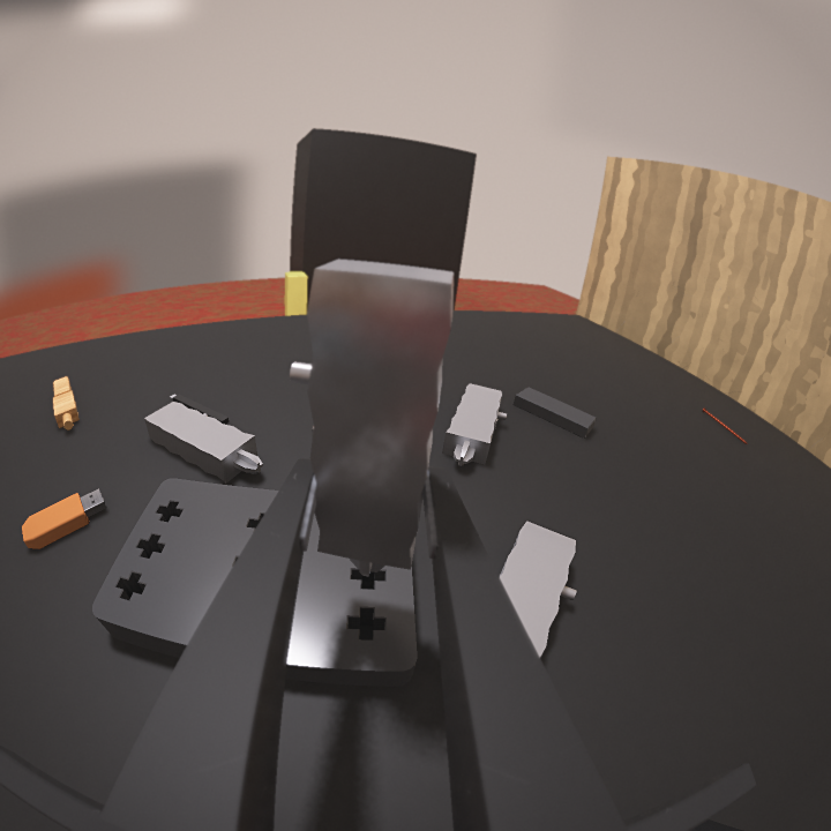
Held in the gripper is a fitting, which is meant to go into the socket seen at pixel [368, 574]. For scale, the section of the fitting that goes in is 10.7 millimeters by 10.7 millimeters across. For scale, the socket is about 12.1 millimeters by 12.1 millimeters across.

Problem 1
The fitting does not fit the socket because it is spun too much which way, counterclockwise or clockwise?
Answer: clockwise

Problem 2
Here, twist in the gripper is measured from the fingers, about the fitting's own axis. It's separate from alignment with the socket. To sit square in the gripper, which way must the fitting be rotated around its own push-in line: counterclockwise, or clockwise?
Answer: It must be rotated counterclockwise, by 10 degrees.

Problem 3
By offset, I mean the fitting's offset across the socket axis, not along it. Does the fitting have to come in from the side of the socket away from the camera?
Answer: No
